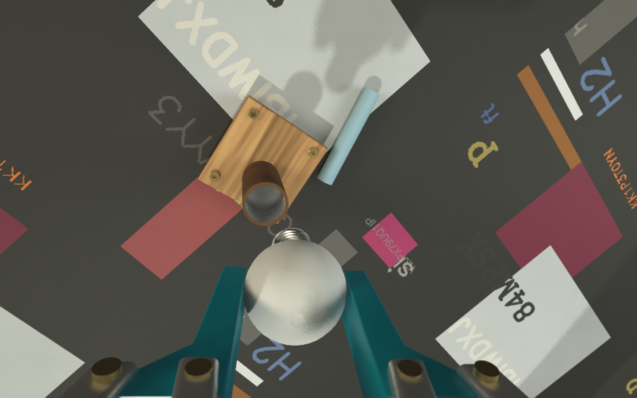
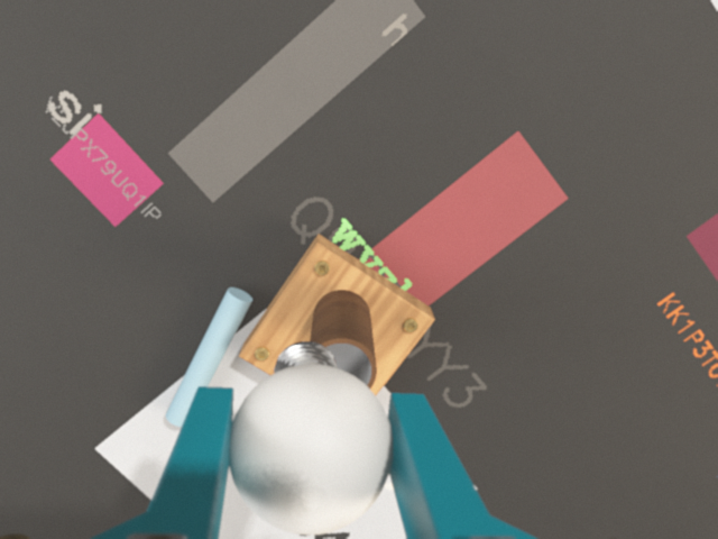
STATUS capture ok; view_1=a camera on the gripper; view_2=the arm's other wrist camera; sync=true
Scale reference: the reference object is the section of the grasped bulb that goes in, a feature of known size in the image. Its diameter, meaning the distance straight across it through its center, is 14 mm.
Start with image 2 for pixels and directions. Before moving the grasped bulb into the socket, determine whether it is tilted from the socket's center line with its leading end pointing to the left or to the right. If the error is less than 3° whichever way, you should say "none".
Left

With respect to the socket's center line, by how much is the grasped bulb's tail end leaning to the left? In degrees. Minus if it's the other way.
-5

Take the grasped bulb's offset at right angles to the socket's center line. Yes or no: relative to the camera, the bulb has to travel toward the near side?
No

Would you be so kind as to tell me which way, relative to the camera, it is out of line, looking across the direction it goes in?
Toward the camera

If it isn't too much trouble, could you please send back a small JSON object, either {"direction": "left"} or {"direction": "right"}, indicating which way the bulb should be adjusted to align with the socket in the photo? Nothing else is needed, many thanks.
{"direction": "right"}

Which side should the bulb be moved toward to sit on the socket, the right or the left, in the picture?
right

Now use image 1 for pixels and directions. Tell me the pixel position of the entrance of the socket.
(265,204)

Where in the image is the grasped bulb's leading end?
(291,244)

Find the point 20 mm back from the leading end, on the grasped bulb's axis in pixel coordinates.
(294,271)

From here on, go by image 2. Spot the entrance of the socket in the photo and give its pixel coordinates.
(341,371)

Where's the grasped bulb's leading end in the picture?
(305,368)

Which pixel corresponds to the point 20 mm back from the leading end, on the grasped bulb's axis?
(308,414)

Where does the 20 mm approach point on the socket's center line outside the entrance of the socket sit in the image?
(341,410)

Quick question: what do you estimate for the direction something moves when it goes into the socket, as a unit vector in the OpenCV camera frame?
[-0.01, -0.30, 0.95]

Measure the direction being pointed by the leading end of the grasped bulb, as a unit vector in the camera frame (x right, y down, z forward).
[-0.10, -0.30, 0.95]

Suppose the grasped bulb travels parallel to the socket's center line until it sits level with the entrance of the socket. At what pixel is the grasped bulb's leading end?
(309,336)

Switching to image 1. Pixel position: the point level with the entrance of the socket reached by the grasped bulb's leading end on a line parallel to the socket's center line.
(286,225)
